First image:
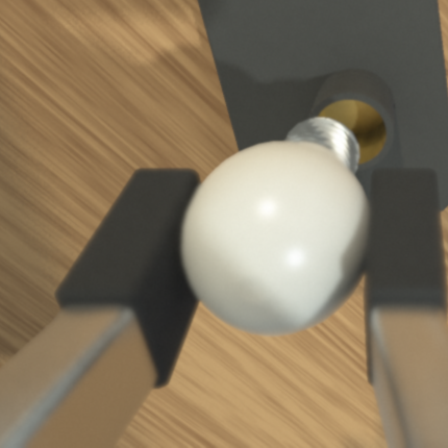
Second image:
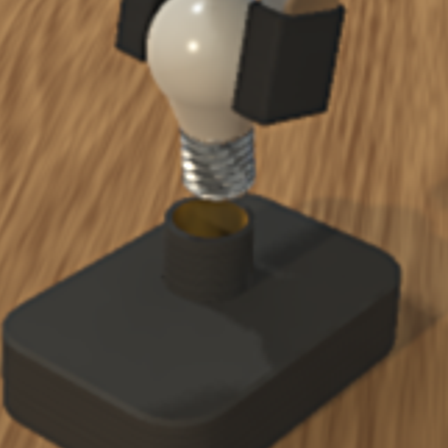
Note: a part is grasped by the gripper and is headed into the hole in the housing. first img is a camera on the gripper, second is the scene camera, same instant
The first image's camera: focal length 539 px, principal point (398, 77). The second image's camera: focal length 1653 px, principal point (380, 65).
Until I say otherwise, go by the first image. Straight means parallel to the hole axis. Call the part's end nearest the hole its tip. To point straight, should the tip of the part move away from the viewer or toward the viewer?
toward
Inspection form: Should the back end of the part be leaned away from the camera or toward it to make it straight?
The back end should be leaned 7° away from the camera.
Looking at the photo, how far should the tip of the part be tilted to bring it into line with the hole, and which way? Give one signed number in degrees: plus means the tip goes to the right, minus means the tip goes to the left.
-4°
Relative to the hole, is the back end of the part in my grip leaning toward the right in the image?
No
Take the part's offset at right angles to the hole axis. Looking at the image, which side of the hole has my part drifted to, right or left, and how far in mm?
Left, 4 mm
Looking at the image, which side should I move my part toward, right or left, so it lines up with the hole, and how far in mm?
Right, 4 mm
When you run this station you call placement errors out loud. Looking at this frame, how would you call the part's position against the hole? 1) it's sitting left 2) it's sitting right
1
